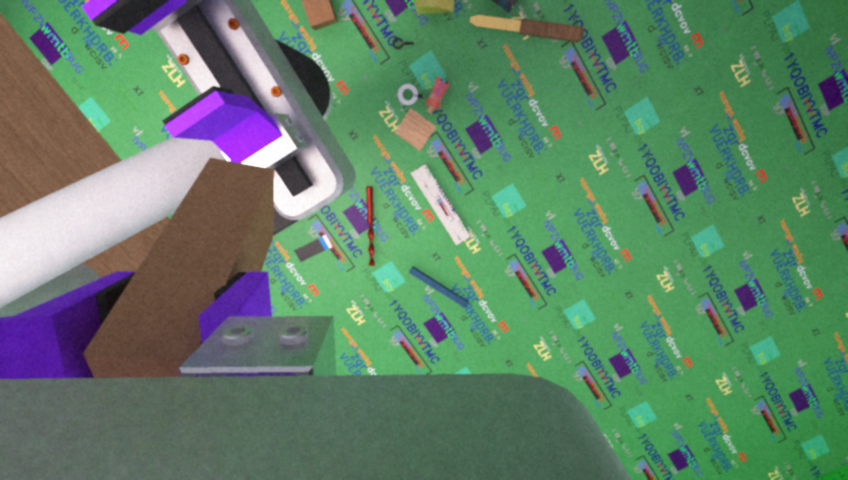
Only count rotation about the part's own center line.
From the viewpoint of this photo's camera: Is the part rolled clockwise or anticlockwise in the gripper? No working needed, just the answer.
clockwise
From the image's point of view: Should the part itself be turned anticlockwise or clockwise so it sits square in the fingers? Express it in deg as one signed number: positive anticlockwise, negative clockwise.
12
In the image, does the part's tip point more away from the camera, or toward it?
away
